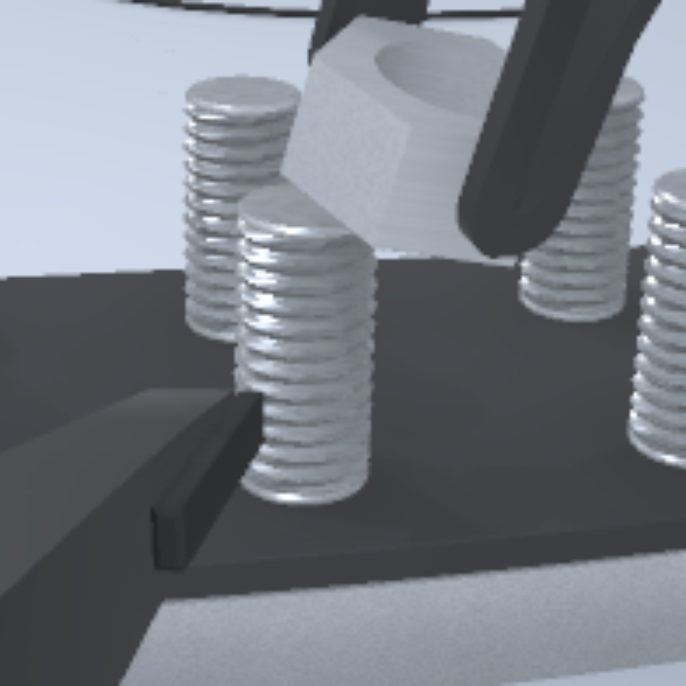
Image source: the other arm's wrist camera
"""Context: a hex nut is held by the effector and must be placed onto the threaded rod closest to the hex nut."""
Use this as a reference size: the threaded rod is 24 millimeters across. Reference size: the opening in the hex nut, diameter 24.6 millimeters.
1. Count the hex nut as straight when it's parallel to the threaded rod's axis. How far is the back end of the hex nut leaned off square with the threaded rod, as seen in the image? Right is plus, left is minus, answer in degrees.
13°
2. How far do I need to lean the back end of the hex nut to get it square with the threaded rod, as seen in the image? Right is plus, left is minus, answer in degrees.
-13°
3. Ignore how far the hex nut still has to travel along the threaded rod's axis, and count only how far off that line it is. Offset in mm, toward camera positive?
8.8 mm
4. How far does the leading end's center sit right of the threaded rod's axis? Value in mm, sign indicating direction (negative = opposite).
17.1
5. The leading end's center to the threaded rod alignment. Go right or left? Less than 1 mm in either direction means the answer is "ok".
Left
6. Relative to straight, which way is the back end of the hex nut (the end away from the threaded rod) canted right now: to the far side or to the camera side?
Camera side
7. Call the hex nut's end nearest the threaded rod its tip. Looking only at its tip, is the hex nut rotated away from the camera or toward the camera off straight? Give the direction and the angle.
Away from the camera, 8°
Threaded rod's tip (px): (307, 204)
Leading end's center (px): (415, 194)
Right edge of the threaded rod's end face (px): (374, 207)
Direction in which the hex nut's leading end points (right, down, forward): [-0.29, 0.85, 0.44]
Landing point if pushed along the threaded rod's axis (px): (413, 227)
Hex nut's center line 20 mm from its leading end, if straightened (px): (421, 71)
